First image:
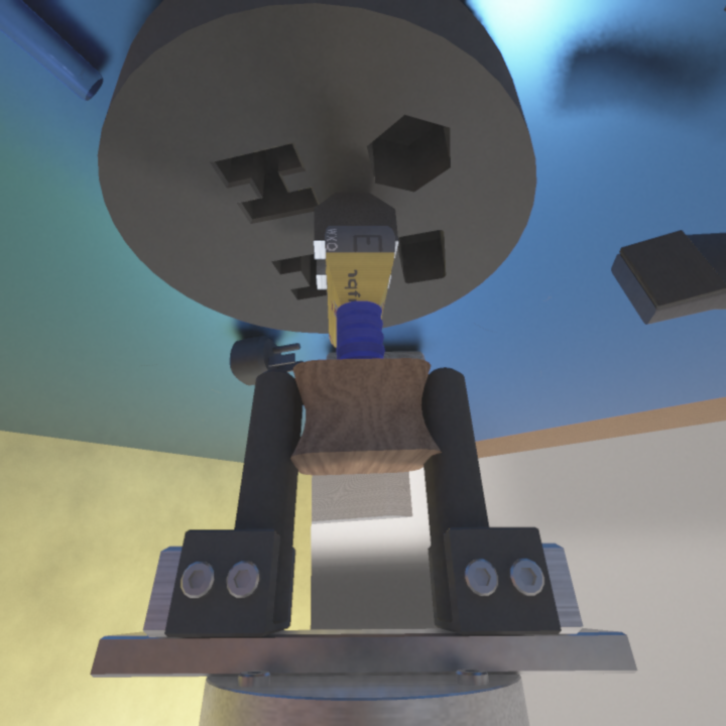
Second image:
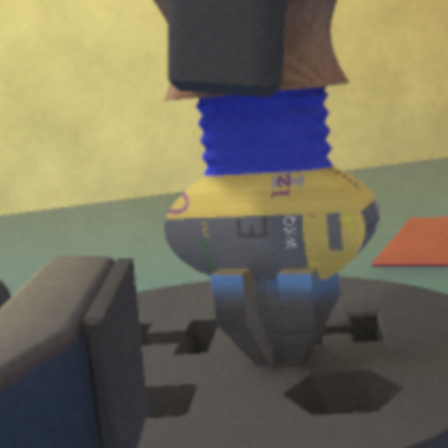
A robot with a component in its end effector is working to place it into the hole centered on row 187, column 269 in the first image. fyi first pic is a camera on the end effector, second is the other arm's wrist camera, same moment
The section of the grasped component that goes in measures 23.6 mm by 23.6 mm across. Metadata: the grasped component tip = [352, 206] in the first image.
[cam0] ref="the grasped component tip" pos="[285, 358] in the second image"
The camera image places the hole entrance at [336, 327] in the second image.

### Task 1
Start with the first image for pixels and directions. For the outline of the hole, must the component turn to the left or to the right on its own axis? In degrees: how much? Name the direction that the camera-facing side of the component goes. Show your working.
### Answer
Across its tip, its midline runs from [335, 205] to [368, 206]
Matched to the hole, that would run from [335, 209] to [368, 202]
So it's rolled about 16° to the right
Final answer: Left, 16°

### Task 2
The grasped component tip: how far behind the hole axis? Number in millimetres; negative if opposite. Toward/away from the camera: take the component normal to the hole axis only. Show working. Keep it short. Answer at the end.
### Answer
The first image: tip at [352, 206], hole at [269, 187]
The second image: tip at [285, 358], hole at [336, 327]
Let g be the gap along the axis, d the offset away from the first image's camera, and s the offset to the right in the first image
s ≈ 26.2 mm
In the first image it looks 1.3 mm out along the axis: 0.69 g + 0.72 d - 0.1 s = 1.3
In the second image it looks -12.9 mm across the axis (right is positive): -0.95 d - 0.32 s = -12.9
Solving: g = 0.7 mm, d = 4.8 mm
Final answer: 4.8

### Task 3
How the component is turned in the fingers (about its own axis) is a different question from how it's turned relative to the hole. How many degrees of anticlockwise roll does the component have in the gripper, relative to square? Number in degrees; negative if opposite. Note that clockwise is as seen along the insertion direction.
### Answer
-3

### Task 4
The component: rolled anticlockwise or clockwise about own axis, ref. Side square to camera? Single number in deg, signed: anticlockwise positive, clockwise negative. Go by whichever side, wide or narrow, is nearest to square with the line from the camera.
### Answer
-4

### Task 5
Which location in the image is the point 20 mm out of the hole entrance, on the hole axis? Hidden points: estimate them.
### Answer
[266, 238]

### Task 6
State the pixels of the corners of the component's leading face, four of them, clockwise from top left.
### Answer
[335, 192], [370, 193], [367, 218], [335, 218]

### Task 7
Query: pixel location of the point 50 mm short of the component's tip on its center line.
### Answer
[358, 342]

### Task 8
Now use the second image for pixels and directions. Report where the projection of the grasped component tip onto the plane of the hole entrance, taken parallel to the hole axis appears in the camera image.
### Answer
[285, 360]

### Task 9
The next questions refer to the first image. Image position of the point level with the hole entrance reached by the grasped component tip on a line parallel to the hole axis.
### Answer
[352, 204]

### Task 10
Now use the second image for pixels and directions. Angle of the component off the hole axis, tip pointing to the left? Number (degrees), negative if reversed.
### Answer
-1
